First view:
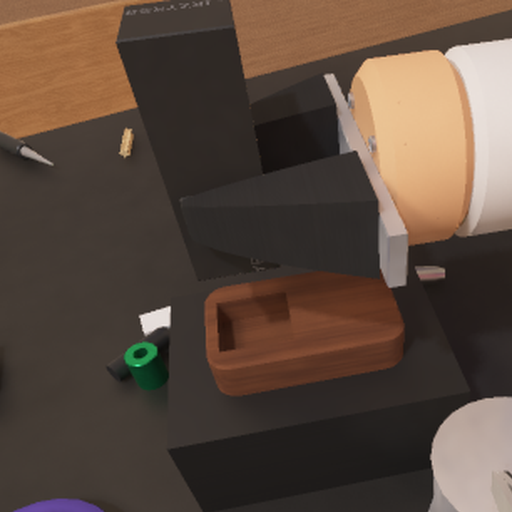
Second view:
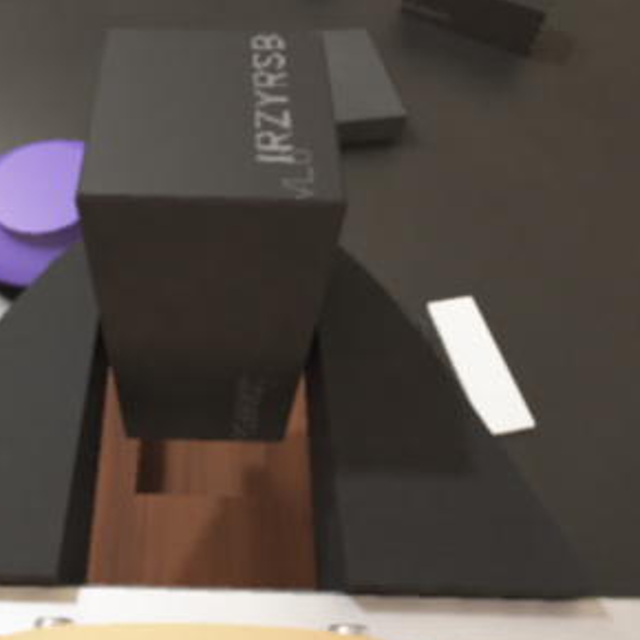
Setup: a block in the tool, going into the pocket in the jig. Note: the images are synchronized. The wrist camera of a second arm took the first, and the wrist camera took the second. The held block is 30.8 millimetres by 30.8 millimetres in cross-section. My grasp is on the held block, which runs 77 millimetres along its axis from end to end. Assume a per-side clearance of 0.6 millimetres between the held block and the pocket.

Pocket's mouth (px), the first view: [253, 320]
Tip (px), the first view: [237, 250]
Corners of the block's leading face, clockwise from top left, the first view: [198, 235], [271, 223], [279, 267], [199, 280]
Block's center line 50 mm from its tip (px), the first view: [202, 116]
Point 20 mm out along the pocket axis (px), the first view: [244, 284]
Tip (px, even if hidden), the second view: [206, 367]
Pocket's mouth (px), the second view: [204, 426]
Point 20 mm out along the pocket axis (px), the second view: [204, 394]
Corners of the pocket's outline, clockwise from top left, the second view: [145, 364], [265, 367], [270, 497], [134, 494]
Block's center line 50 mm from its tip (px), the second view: [209, 228]
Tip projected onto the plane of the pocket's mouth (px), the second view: [204, 429]
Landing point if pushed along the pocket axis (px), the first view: [255, 319]
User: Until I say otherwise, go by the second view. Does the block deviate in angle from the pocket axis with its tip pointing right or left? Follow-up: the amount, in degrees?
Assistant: 0°
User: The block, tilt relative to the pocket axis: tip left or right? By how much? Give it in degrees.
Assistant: 0°
